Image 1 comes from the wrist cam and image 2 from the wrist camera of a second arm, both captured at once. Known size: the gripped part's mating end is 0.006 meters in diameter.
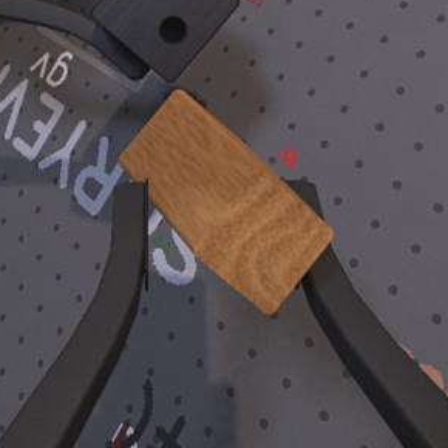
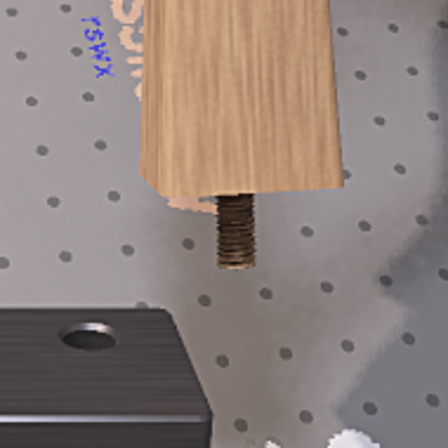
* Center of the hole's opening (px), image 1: (173, 30)
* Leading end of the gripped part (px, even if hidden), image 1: (174, 144)
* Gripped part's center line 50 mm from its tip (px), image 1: (216, 190)
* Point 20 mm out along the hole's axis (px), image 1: (175, 28)
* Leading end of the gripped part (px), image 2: (236, 265)
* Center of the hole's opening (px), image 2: (89, 336)
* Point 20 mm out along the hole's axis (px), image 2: (94, 194)
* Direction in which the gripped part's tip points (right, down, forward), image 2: [0.06, 0.99, 0.15]
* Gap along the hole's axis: 2 mm
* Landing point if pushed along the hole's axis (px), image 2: (235, 276)
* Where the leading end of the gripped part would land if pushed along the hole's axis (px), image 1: (174, 143)

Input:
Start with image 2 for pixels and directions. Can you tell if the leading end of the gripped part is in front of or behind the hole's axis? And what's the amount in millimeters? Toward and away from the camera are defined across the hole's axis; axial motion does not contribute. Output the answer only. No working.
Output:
Behind, 25 mm

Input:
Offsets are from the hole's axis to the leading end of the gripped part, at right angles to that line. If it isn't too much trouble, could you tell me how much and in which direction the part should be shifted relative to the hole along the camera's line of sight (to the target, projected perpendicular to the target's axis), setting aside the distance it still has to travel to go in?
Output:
25 mm toward the camera

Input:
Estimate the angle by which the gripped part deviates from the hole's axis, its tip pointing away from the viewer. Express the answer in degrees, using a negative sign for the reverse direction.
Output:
-8

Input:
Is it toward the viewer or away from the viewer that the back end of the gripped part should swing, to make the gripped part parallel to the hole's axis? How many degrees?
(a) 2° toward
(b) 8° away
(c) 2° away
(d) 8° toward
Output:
d

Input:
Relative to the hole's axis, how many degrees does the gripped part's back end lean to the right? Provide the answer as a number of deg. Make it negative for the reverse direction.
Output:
-5

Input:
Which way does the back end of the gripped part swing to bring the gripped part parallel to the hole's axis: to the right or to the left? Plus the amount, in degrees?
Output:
Right, 5°
